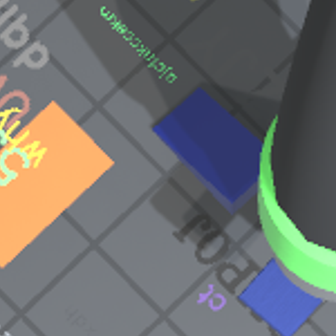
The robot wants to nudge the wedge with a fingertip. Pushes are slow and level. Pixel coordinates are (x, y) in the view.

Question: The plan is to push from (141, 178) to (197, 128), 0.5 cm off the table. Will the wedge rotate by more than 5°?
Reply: Yes
